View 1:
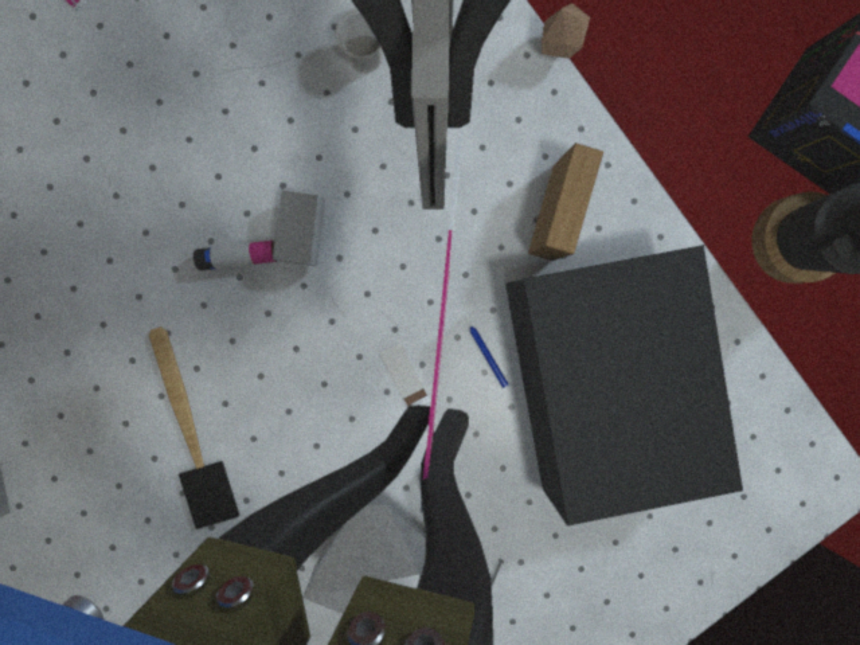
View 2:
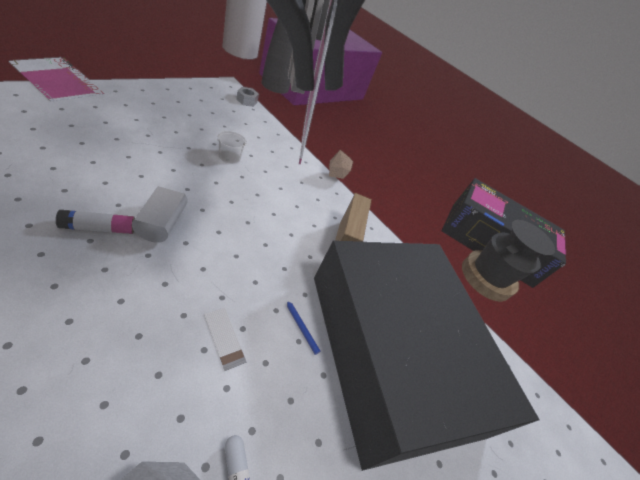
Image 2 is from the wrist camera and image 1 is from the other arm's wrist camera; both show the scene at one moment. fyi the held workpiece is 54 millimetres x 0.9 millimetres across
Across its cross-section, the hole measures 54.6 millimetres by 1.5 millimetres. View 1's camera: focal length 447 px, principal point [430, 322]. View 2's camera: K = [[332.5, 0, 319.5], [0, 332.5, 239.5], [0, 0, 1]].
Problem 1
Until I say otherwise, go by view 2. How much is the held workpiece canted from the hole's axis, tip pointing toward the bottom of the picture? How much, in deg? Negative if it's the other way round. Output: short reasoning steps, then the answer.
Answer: Tip at [319, 53]
50 mm back along its center line: [317, 71]
If it were straight, that would be at [328, 74]
The difference has a component of 3.1 px toward the top of the picture
At about 2.6 px/mm, that's 3.1 / 2.6 = 1.2 mm
Its rear end leans asin(1.2 / 50) = 1° that way, so its tip points toward the bottom of the picture
=> +1
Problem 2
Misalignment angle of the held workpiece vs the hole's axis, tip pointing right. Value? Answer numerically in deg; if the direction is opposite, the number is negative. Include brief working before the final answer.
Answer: Tip at [319, 53]
50 mm back along its center line: [317, 71]
If it were straight, that would be at [328, 74]
The difference has a component of 10.5 px left
At about 2.36 px/mm, that's 10.5 / 2.36 = 4.4 mm
Its rear end leans asin(4.4 / 50) = 5° that way, so its tip points right
=> +5
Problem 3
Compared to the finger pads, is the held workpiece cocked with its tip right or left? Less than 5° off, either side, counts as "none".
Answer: none
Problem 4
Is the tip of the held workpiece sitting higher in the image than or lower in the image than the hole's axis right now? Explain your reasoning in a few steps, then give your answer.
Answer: Tip at [319, 53], hole at [309, 32]
Gap along the axis ≈ 0.2 mm
Pushed straight in, it lands at [319, 53]
Its miss has a component of 21.5 px toward the bottom of the picture
Scale that way ≈ 2.16 px/mm
Offset = 21.5 / 2.16 = 10.0 mm
=> lower
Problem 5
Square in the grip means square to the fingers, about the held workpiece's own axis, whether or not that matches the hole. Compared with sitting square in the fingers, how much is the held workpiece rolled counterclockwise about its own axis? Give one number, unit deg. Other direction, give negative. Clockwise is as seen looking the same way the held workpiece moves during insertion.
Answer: -15
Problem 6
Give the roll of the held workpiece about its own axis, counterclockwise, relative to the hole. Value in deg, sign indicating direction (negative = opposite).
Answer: 0
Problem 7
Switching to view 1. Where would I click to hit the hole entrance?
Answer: [431, 167]
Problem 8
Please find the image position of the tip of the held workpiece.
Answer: [456, 181]
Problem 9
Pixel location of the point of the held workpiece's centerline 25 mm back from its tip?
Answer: [448, 263]
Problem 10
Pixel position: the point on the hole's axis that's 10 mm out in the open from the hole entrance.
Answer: [431, 201]
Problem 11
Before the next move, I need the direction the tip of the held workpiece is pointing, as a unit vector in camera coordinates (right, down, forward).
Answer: [0.10, -0.99, 0.14]
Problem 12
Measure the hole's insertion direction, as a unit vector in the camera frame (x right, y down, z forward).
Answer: [0.01, -0.99, 0.14]
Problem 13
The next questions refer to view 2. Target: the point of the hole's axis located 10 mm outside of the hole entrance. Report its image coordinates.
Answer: [310, 34]
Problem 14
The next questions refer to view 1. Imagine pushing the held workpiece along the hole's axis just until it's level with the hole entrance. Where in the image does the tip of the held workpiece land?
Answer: [456, 180]
